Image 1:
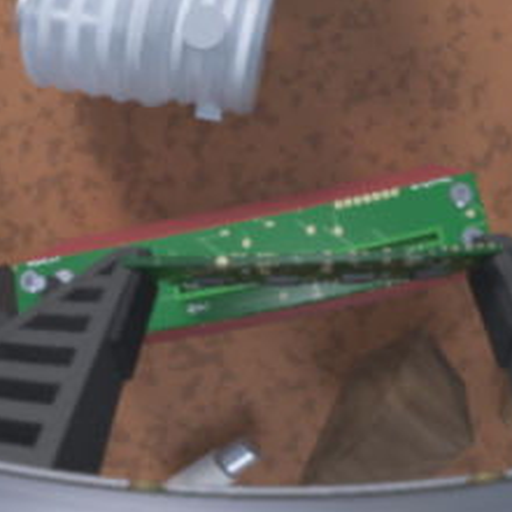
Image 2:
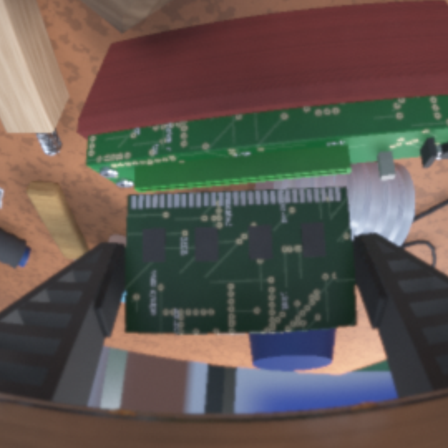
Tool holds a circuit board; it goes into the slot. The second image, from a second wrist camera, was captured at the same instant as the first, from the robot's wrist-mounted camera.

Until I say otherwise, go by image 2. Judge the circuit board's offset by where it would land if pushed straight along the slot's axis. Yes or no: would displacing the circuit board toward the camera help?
No
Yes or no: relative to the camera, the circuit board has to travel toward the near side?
No
